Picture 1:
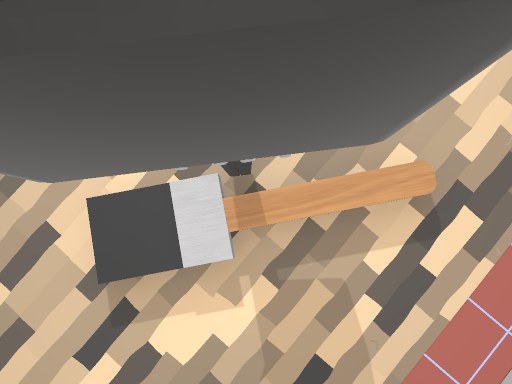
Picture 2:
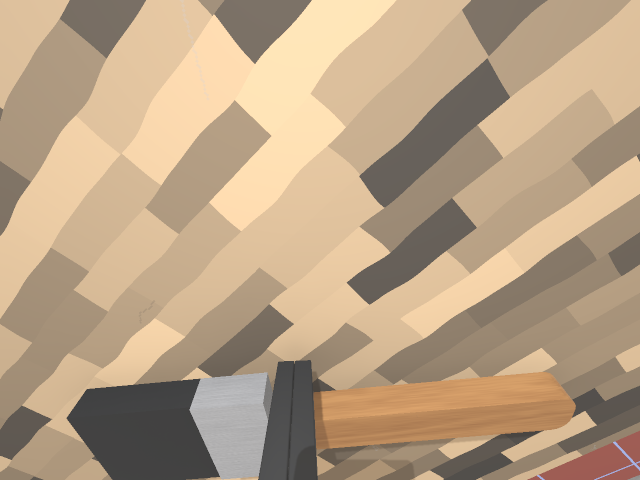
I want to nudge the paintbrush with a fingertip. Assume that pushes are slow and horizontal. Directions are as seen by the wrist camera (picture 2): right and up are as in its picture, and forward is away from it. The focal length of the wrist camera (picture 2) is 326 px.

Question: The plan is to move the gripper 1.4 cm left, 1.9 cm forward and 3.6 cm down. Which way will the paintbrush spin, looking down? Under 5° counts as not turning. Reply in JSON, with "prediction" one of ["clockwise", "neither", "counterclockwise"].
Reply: {"prediction": "neither"}

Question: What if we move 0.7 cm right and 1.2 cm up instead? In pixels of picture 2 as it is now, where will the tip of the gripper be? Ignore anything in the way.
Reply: (315, 343)
